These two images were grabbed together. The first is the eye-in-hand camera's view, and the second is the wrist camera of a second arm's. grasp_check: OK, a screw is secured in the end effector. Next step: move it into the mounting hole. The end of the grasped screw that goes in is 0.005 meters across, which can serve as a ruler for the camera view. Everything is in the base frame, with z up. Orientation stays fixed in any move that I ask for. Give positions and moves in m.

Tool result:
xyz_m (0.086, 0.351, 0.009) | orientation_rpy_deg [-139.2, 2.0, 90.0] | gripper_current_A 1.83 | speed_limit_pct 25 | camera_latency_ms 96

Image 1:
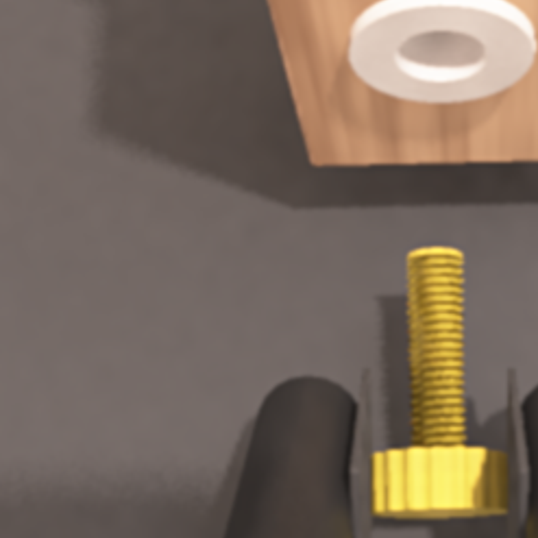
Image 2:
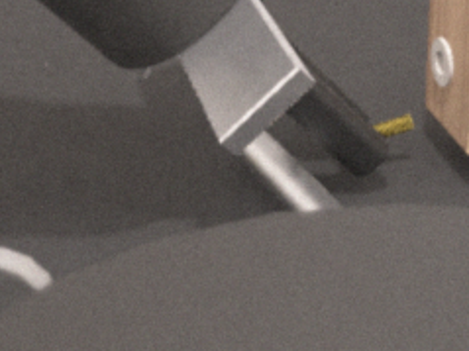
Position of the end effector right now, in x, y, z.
(0.086, 0.351, 0.009)
